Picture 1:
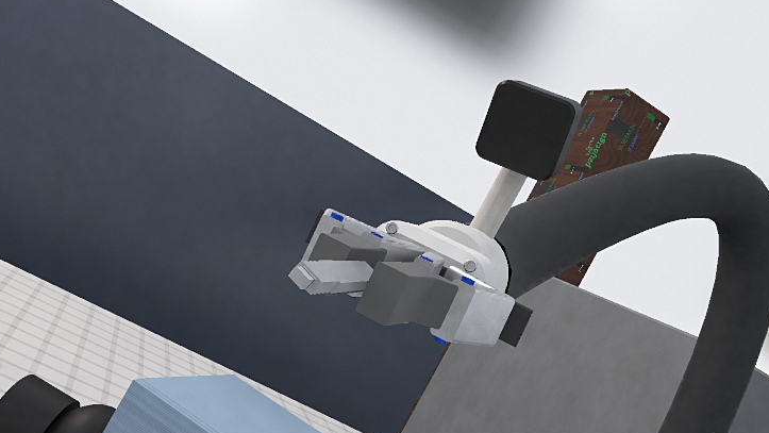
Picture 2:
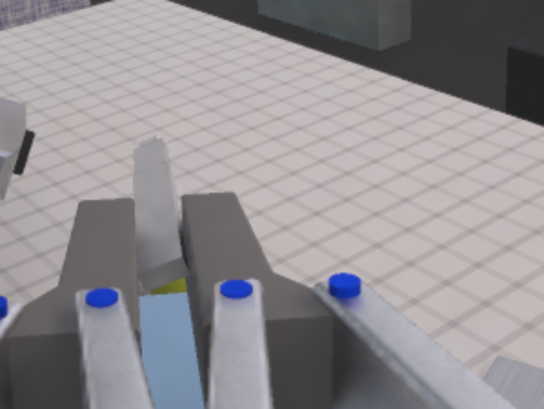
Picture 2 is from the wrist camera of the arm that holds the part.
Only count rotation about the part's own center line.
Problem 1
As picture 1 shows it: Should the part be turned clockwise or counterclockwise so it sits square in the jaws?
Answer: counterclockwise

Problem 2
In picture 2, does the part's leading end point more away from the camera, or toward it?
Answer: away
